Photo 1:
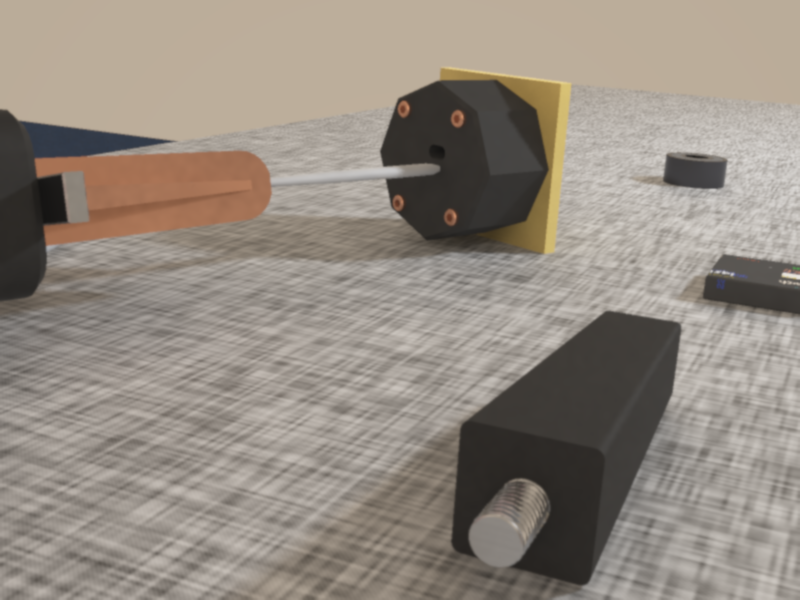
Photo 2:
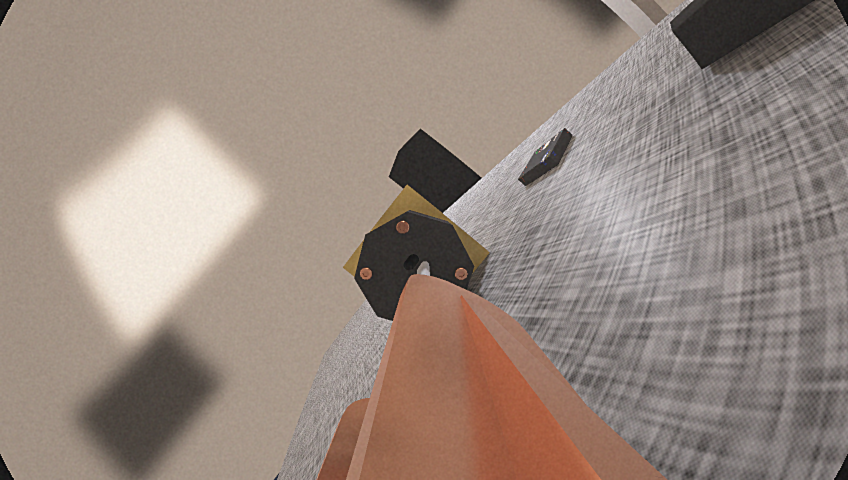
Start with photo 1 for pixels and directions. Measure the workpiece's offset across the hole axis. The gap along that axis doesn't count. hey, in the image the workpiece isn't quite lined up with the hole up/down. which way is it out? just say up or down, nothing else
down
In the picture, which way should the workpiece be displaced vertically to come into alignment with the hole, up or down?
Up
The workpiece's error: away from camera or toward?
Toward the camera.
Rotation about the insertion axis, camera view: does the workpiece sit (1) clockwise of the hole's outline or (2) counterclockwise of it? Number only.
2
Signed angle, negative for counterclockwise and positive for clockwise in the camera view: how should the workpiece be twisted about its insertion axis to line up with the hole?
6°
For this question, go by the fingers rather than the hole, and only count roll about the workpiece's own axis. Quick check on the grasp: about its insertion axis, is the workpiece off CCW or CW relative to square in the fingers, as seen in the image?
CW
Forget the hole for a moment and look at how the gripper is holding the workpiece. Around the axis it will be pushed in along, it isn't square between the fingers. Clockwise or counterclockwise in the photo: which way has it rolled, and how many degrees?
clockwise, 7 degrees
